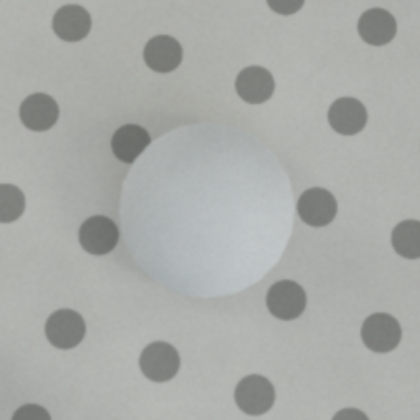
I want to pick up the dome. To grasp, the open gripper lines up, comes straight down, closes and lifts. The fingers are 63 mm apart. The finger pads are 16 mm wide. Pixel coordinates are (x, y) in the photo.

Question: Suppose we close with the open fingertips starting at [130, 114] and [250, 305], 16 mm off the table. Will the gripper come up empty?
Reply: Yes.
